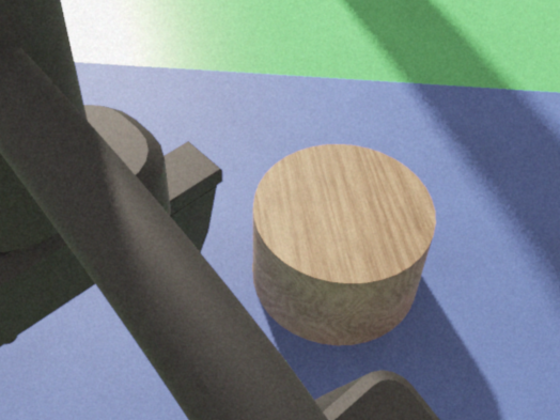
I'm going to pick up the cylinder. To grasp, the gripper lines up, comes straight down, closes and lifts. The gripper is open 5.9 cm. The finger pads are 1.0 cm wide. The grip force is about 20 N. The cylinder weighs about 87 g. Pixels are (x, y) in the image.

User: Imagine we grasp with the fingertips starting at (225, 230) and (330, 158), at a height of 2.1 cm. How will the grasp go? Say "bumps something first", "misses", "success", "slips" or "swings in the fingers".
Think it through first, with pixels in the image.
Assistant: Way in: clear.
The fingers overlap it by 2.0 cm from their tips.
They meet a corner or a slope.
That's too steep for friction to hold.
Answer: slips
